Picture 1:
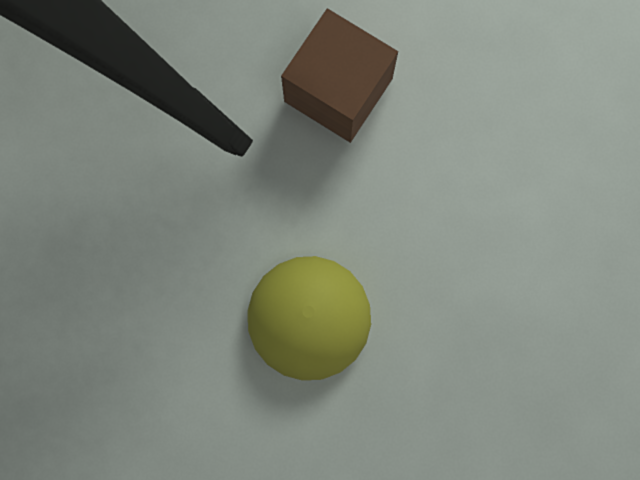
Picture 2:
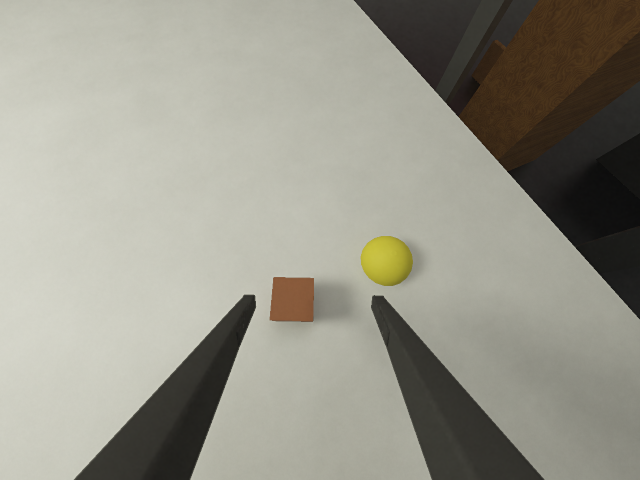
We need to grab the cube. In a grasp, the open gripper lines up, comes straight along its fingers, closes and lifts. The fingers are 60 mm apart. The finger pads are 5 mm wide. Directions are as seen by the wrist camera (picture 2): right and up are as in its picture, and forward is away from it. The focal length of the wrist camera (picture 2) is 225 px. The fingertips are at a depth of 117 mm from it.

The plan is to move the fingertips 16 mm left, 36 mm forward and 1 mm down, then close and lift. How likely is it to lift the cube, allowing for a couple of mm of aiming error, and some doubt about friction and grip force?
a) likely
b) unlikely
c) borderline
c

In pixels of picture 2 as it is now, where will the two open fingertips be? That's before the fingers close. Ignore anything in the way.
(247, 288) and (335, 288)

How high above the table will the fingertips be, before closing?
27 mm
